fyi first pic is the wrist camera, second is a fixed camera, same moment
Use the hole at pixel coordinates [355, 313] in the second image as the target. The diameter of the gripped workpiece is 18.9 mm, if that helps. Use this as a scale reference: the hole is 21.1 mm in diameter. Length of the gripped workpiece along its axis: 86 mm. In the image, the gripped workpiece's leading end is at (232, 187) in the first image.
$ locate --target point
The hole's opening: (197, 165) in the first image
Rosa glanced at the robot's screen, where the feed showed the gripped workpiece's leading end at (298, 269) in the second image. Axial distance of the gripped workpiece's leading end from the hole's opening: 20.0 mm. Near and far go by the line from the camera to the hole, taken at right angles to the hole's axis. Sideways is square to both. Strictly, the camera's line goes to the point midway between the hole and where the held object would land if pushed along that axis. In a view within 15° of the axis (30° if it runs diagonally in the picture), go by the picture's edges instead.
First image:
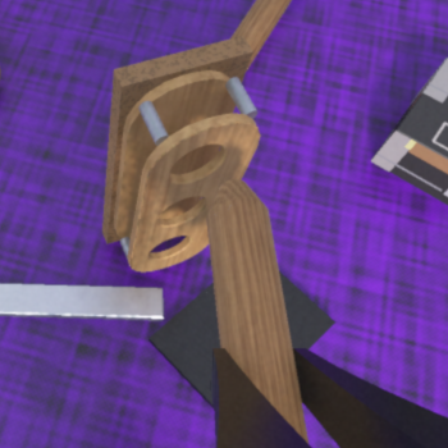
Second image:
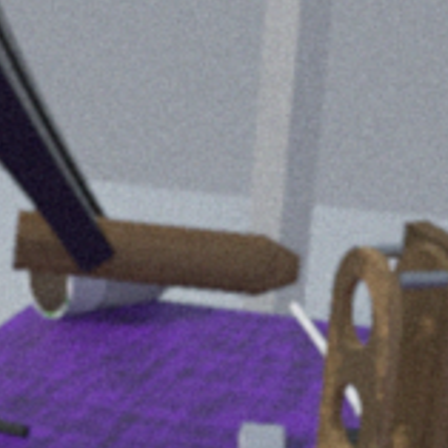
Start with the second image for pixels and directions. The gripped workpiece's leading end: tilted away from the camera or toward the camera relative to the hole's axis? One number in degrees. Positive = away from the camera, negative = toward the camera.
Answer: -17.4

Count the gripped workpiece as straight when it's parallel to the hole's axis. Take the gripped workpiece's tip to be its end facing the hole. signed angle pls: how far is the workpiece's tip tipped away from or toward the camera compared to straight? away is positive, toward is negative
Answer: -17.4°

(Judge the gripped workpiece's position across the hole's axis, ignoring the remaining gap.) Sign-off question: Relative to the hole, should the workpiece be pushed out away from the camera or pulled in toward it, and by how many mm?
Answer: Out away from the camera, 4.6 mm

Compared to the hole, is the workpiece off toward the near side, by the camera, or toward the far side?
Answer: Toward the near side, 4.6 mm.

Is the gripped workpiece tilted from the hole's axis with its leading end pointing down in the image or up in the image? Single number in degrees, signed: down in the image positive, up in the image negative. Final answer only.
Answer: 8.8

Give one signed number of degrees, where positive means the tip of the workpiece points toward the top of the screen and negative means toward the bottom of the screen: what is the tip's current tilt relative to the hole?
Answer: -8.8

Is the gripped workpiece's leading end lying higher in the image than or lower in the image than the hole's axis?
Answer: higher

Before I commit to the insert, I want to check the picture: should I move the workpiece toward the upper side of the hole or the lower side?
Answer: Move it toward the lower side in the picture.

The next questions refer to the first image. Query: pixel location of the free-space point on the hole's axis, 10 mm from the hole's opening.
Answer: (209, 187)

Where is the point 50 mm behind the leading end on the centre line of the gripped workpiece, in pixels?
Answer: (253, 332)

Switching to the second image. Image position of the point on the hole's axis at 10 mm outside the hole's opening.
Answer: (324, 314)

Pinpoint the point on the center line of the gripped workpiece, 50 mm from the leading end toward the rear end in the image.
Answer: (132, 252)

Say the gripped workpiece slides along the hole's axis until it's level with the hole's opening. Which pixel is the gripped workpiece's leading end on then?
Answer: (361, 267)

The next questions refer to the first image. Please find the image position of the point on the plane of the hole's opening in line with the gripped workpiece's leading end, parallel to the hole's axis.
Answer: (207, 139)

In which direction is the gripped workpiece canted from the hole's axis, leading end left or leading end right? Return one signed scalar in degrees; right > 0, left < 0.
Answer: 15.4

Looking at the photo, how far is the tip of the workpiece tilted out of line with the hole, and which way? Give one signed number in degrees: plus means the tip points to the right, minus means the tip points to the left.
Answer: 15.4°
